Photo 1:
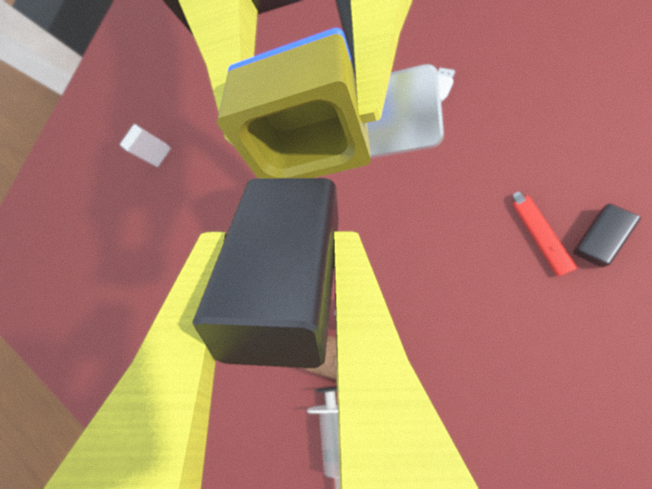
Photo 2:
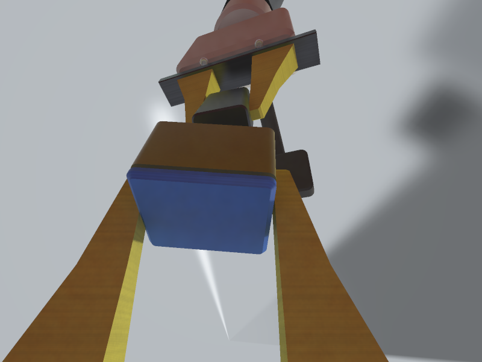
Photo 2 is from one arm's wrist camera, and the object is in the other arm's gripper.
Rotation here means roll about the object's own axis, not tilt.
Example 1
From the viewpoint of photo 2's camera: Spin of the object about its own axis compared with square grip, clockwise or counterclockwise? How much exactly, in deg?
Clockwise, 5°
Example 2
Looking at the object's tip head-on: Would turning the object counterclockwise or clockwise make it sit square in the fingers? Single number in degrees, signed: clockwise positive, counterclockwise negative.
-5
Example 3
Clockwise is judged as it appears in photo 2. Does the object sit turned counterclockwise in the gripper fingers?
No
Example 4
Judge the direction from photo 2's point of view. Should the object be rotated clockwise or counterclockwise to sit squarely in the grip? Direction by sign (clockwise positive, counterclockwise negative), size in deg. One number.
-5
